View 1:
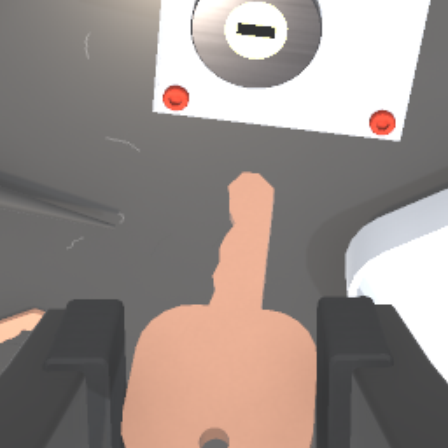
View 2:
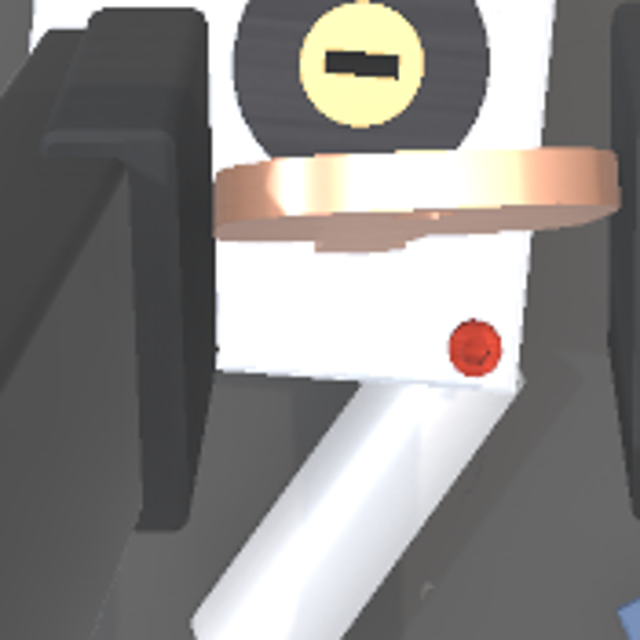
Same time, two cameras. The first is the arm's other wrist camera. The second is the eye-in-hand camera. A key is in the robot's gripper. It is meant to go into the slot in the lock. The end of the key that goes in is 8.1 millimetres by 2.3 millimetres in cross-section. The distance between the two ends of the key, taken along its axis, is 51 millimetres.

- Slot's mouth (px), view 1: (256, 30)
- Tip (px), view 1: (250, 177)
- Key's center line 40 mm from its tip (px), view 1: (220, 403)
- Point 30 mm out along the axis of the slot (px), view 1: (251, 90)
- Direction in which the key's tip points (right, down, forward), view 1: [0.10, -0.71, 0.69]
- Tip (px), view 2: (361, 239)
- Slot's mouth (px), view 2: (361, 64)
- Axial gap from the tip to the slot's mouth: 66.2 mm
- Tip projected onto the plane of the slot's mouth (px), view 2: (350, 84)
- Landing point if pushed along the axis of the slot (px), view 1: (261, 21)
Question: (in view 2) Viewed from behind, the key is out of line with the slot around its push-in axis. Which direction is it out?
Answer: Counterclockwise
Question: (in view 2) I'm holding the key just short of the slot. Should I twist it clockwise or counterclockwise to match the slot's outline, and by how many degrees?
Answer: Clockwise, 7 degrees.
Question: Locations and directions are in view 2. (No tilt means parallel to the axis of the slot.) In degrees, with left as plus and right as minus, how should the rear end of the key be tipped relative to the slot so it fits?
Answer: +4°
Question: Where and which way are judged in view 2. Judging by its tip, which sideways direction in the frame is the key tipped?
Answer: Left
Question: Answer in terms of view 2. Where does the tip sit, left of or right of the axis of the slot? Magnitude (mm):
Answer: Left, 1.3 mm
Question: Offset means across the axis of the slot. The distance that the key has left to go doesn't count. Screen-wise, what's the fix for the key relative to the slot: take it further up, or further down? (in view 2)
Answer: Take it further up on the screen.
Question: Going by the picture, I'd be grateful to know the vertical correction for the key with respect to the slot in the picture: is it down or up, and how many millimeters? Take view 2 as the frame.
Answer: Up, 2.3 mm
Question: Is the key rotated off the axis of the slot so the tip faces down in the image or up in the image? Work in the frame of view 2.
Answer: Down
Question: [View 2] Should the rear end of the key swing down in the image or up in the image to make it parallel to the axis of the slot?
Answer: Down
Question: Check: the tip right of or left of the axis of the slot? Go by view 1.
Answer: Right
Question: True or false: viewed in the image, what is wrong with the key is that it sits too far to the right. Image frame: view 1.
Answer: True
